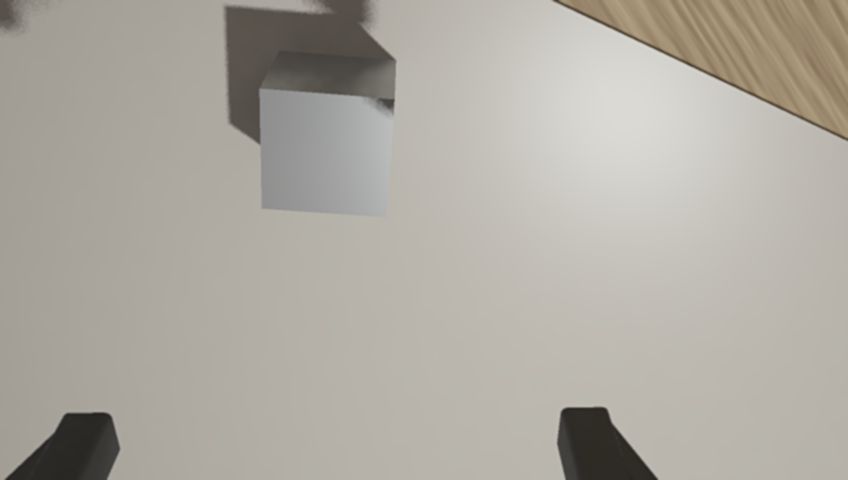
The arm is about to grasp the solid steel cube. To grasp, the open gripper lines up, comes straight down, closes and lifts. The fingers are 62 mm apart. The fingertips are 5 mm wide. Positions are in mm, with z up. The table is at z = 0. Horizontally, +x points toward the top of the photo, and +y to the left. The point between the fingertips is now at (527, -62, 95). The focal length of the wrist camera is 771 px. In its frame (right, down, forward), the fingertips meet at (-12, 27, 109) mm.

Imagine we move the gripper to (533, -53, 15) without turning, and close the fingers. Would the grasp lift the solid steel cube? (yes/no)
yes

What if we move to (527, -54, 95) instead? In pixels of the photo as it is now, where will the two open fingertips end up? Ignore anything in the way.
(60, 431) and (502, 426)

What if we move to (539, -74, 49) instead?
(250, 205) and (584, 203)

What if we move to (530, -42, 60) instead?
(62, 279) and (411, 276)
